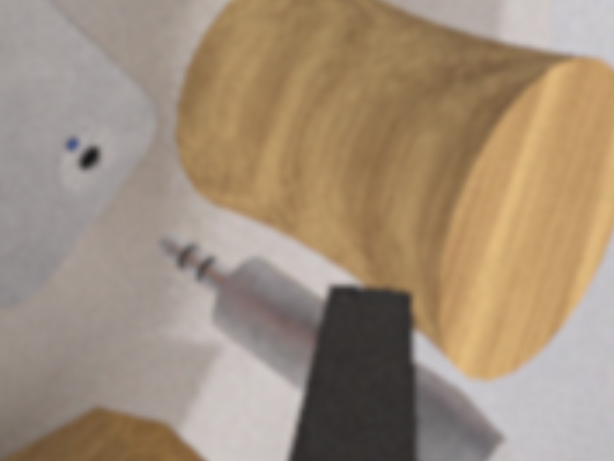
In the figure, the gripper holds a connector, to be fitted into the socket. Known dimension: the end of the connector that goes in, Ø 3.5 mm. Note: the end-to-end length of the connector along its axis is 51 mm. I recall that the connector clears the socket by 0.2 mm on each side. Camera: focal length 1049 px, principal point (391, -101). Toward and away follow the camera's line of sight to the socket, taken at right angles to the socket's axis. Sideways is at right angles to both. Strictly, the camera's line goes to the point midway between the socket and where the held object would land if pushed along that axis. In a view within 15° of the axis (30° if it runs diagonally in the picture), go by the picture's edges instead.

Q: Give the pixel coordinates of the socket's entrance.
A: (89, 158)
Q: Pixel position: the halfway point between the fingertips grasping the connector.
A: (365, 349)
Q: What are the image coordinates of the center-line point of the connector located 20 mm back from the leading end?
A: (276, 318)
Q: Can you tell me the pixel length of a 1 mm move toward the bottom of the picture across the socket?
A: 7.5
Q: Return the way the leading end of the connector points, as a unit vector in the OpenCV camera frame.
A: [-0.78, -0.27, 0.57]
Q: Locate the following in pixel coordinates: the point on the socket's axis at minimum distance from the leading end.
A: (180, 219)
